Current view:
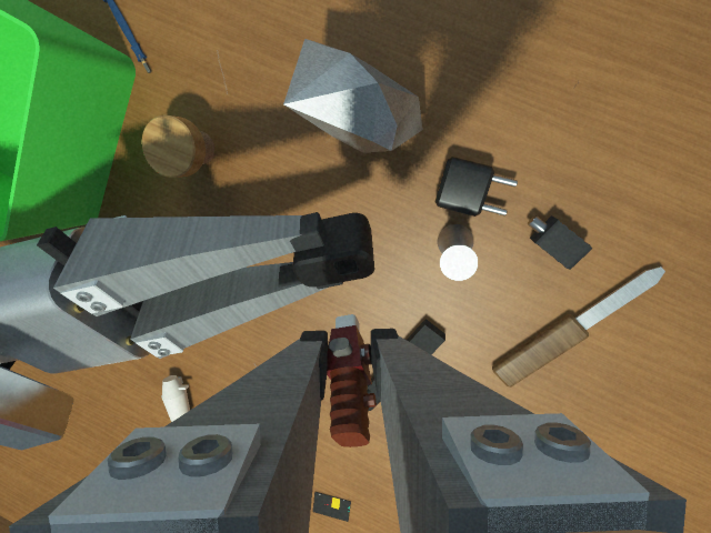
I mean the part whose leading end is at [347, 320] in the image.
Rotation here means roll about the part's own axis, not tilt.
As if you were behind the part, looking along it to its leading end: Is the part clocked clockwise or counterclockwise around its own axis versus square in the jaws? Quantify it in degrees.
14° counterclockwise

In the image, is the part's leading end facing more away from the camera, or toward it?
away

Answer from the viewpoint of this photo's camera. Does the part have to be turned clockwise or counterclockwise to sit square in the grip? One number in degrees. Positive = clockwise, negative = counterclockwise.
14

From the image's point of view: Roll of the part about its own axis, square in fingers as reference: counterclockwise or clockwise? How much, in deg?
14° counterclockwise

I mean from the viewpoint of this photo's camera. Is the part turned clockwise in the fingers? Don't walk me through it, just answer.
no
